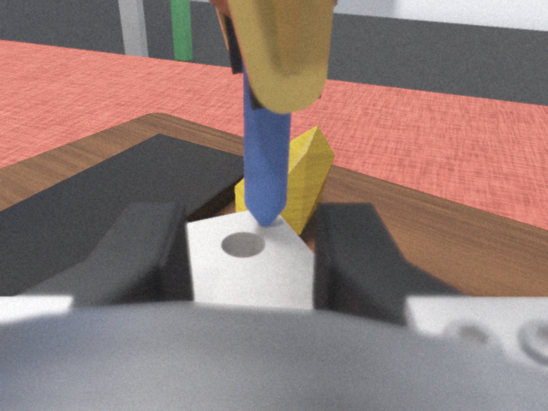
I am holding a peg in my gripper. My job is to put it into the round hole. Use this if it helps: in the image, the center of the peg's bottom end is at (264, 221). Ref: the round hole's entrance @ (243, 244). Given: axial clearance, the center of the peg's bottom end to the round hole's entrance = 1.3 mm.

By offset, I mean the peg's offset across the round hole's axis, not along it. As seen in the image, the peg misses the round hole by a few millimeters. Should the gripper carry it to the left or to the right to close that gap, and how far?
To the left, 5.9 mm
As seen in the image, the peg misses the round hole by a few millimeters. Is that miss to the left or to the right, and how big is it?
To the right, 5.9 mm
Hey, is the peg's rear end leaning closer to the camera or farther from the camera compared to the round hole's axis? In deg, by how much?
7° closer
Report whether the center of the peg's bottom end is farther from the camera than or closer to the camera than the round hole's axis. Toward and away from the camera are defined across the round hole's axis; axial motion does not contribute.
farther
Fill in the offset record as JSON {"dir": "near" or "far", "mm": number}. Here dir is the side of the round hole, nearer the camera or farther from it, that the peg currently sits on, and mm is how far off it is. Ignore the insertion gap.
{"dir": "far", "mm": 9.4}
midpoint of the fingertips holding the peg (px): (272, 85)
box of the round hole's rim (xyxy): [220, 231, 265, 257]
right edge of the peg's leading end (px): (272, 221)
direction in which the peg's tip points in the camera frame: [-0.03, 0.79, 0.61]
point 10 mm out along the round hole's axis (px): (243, 212)
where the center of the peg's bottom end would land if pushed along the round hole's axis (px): (264, 225)
